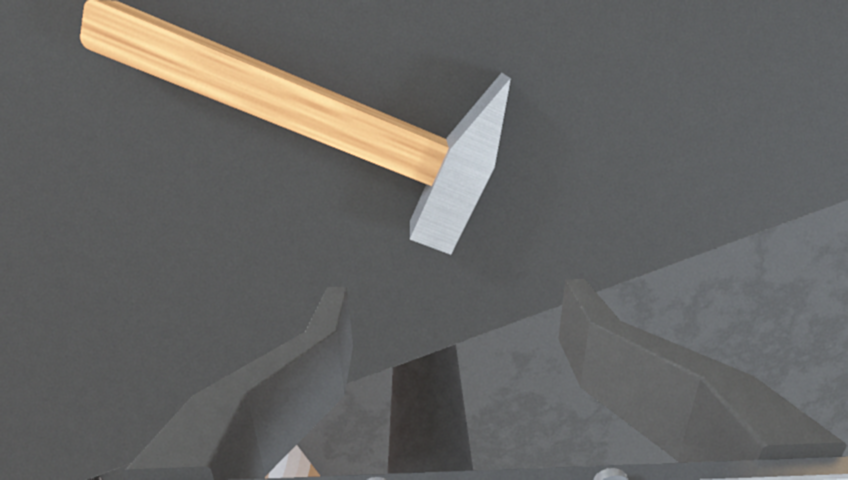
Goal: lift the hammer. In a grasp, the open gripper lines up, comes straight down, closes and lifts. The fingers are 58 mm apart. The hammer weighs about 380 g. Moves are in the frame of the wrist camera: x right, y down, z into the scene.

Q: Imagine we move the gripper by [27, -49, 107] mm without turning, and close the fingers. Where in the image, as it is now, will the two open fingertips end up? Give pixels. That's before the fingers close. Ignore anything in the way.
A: [438, 184] and [555, 180]

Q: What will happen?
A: The fingers miss it, and close on air.

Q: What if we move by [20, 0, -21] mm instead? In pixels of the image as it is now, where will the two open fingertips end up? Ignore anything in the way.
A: [421, 332] and [672, 324]

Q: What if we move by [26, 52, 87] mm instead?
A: [437, 402] and [565, 398]
